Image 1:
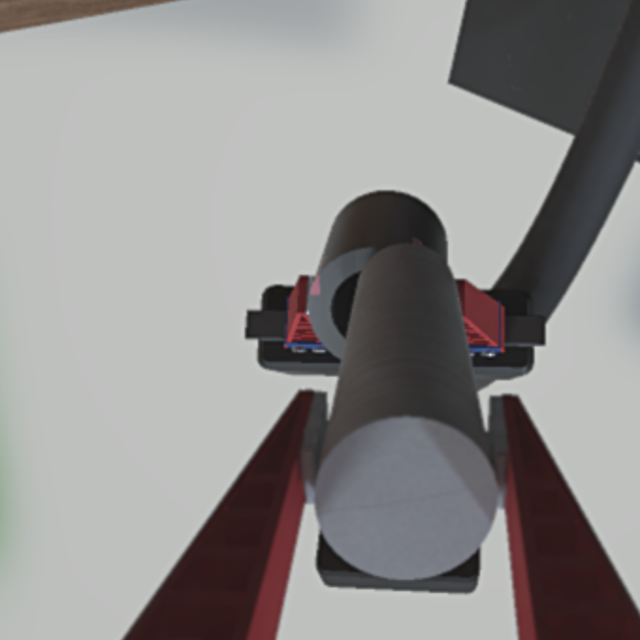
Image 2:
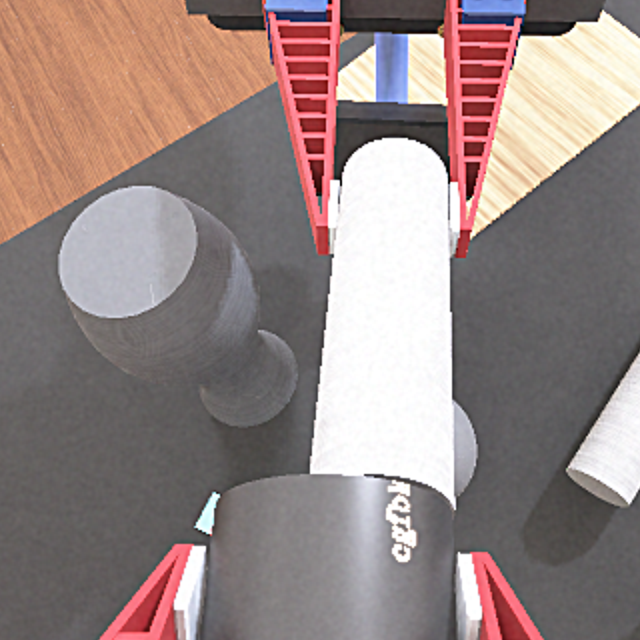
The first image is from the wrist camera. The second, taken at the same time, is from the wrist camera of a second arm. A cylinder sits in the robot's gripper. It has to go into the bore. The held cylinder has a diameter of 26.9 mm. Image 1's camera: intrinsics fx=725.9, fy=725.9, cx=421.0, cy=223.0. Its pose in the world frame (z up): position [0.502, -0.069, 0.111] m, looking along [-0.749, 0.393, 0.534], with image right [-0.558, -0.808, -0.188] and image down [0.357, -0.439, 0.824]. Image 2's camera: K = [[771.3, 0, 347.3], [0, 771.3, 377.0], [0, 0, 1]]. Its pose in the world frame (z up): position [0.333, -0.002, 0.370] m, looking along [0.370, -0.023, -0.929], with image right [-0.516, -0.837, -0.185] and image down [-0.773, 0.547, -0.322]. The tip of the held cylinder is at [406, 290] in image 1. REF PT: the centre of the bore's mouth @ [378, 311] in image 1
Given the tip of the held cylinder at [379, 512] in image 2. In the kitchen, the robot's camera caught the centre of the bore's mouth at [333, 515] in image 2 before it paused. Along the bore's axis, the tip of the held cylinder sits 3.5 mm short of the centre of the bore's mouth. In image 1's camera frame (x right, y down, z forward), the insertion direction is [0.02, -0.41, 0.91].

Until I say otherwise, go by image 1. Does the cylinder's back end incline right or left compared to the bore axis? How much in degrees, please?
Right, 1 degree
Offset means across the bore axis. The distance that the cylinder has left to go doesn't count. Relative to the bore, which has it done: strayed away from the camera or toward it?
toward
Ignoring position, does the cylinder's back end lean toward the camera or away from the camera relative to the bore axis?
Toward
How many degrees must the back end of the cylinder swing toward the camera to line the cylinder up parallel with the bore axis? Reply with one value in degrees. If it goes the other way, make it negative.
-11
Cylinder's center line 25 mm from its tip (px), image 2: [384, 401]
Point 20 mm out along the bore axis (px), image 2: [337, 408]
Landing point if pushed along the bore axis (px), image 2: [379, 531]
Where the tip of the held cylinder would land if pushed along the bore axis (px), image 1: [407, 284]
